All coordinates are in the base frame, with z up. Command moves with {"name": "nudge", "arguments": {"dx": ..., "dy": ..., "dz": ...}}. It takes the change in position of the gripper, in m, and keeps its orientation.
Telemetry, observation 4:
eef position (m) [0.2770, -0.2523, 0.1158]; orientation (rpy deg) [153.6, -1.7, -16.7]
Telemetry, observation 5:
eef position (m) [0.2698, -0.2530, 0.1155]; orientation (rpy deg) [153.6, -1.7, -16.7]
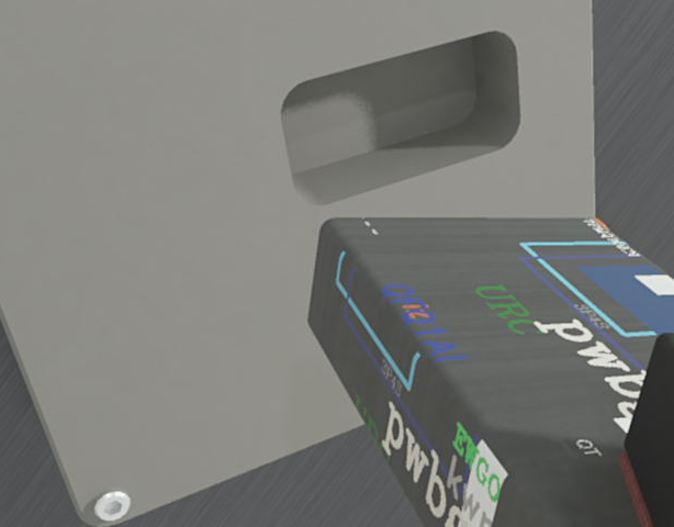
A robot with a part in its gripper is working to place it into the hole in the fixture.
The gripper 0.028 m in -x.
{"name": "nudge", "arguments": {"dx": -0.0280, "dy": 0.0000, "dz": 0.0000}}
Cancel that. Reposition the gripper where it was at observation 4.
{"name": "nudge", "arguments": {"dx": 0.0072, "dy": 0.0007, "dz": 0.0003}}
